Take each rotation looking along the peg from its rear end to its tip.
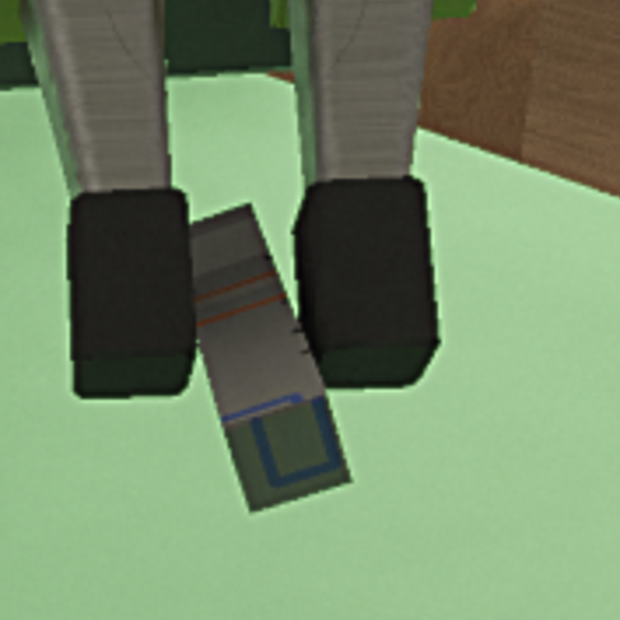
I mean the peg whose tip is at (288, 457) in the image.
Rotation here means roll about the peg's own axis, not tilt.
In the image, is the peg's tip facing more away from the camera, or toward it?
Toward
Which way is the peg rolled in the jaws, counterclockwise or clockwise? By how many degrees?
Clockwise, 18°
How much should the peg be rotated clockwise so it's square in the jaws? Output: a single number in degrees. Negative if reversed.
-18
